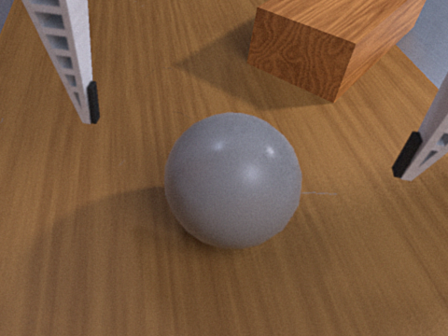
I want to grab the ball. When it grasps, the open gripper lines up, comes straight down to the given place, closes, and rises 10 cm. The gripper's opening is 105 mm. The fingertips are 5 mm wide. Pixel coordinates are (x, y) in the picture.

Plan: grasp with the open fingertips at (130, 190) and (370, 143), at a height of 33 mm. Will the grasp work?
Yes.
